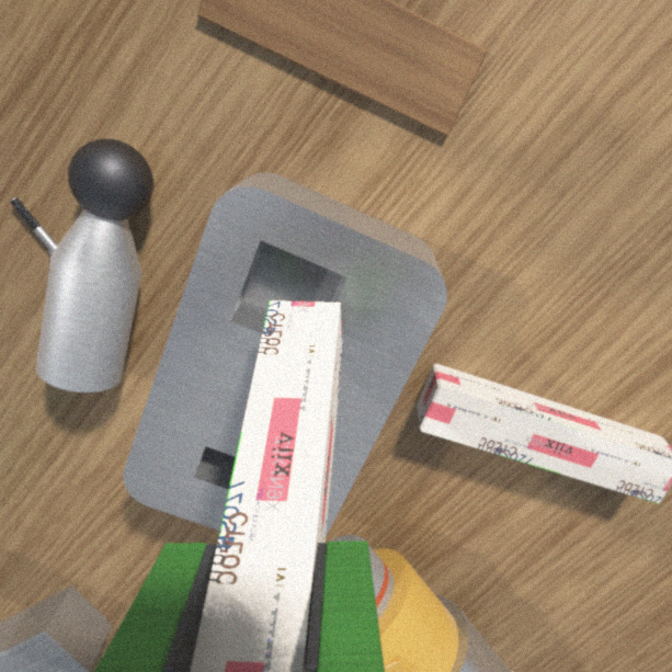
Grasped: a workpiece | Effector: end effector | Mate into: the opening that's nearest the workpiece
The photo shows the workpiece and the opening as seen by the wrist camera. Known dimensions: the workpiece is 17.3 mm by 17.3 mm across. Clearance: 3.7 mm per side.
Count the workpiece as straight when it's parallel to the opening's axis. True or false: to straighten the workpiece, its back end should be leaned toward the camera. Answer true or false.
true
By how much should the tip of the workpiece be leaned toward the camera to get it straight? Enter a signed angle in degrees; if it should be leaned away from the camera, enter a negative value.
-25°
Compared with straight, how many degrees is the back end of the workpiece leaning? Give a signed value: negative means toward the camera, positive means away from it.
+25°
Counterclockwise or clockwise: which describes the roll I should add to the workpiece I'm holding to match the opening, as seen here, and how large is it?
Clockwise, 24°.
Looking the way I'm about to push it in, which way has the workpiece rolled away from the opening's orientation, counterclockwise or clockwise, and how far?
Counterclockwise, 24°.
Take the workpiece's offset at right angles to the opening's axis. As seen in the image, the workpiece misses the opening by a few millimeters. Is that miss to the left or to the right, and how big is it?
To the right, 7 mm
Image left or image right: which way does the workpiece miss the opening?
Image right
